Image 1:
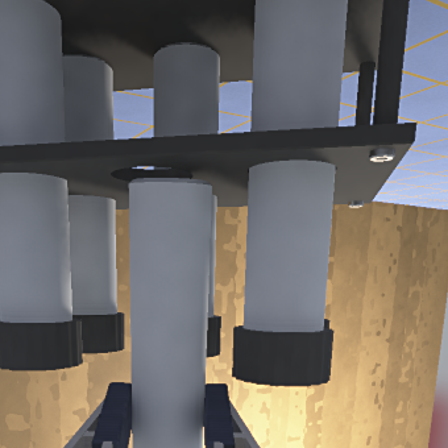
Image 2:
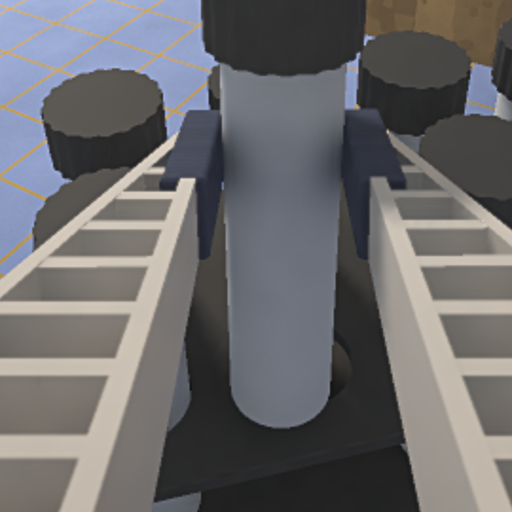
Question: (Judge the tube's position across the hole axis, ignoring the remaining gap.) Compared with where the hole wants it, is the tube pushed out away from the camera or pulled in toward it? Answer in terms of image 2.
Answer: Pulled in
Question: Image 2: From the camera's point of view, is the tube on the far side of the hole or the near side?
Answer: The near side
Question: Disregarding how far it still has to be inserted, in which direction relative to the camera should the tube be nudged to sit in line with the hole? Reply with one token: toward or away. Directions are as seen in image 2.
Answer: away
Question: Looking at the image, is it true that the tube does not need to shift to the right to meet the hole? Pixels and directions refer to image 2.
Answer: No
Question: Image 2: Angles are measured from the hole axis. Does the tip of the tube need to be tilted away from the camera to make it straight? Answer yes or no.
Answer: yes
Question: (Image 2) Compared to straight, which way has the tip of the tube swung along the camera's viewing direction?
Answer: Toward the camera
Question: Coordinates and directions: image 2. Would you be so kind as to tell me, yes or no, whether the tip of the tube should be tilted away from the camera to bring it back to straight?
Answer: Yes
